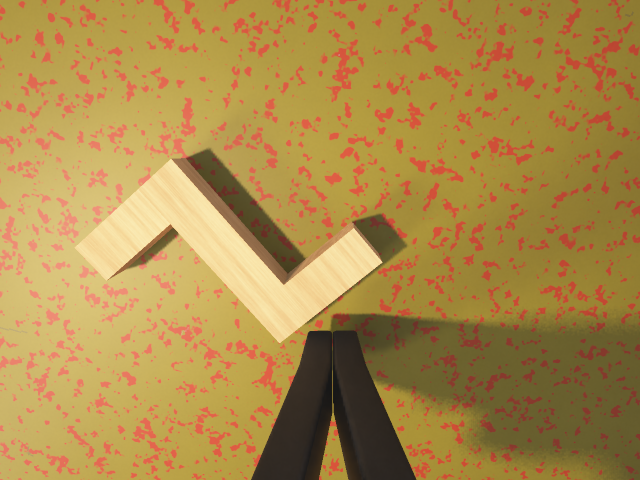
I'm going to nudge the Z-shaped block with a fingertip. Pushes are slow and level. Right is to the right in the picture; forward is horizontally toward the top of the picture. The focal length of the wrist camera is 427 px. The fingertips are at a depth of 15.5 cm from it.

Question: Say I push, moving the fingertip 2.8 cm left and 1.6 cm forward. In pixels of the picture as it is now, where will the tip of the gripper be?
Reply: (253, 313)

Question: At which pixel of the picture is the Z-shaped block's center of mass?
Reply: (232, 250)

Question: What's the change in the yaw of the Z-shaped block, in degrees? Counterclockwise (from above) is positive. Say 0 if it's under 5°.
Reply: -12

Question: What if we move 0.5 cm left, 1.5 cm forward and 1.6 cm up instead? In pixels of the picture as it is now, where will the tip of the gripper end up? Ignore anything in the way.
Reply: (318, 336)

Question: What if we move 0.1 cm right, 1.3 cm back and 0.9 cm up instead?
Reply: (335, 402)

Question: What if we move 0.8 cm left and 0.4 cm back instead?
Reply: (310, 365)
